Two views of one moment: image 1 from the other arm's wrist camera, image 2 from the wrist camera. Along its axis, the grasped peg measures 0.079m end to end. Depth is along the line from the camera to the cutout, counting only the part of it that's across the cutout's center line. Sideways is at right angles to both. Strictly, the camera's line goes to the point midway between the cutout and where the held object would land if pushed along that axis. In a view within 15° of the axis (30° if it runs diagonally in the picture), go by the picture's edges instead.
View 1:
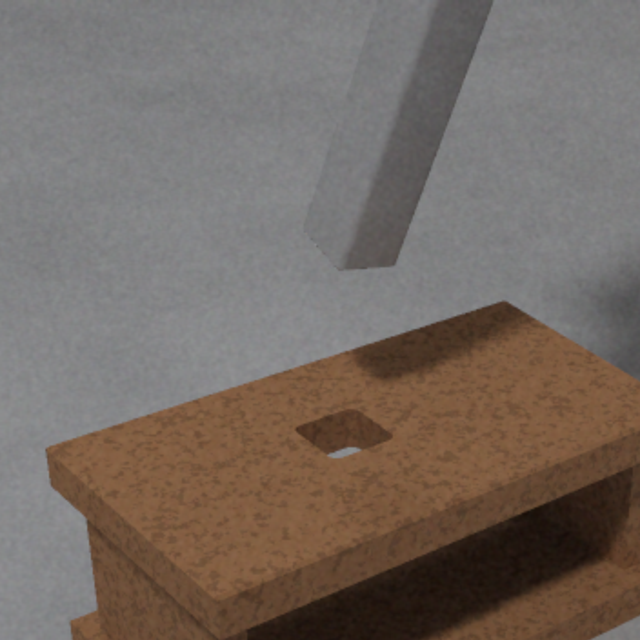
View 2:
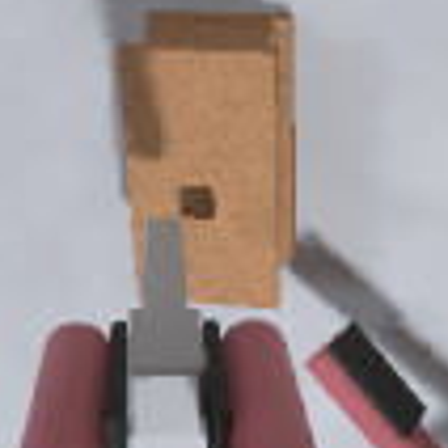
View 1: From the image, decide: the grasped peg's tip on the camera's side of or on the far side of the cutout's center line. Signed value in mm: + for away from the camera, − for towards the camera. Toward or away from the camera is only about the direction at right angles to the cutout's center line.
3.4
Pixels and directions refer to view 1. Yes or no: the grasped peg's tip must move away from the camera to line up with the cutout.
no
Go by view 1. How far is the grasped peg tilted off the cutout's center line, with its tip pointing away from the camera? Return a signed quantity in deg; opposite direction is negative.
7
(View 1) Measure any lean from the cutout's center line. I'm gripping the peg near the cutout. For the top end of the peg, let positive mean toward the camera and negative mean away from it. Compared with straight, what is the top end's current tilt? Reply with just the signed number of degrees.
7
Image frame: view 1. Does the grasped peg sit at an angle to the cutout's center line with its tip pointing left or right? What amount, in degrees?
17° left
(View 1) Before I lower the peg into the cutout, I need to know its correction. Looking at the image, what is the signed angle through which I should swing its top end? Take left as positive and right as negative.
17°
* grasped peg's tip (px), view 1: (348, 248)
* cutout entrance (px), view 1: (344, 432)
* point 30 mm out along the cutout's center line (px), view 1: (338, 186)
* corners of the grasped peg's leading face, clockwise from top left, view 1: (298, 228), (359, 225), (397, 268), (337, 272)
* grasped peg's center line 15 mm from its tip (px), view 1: (390, 130)
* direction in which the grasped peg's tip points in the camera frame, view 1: [-0.40, 0.72, 0.57]
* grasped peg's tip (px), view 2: (163, 235)
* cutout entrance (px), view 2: (196, 202)
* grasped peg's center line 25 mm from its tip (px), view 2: (163, 276)
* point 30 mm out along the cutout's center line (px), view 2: (164, 267)
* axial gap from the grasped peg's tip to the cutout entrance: 21.4 mm
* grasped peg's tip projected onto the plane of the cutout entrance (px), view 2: (186, 191)
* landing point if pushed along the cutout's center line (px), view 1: (351, 417)
